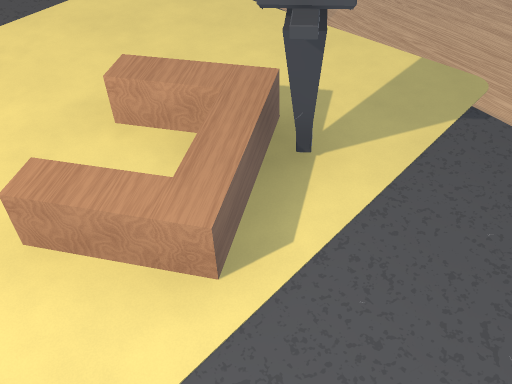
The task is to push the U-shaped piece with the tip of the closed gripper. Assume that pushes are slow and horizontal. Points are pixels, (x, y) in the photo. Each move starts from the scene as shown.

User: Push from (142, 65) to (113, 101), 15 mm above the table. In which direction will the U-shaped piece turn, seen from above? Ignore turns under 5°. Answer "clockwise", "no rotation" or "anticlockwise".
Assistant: anticlockwise

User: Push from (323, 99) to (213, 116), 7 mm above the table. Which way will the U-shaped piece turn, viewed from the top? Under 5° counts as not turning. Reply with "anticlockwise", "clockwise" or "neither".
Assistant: anticlockwise

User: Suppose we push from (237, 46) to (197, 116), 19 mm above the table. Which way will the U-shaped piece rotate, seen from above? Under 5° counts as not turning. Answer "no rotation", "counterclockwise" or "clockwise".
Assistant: no rotation
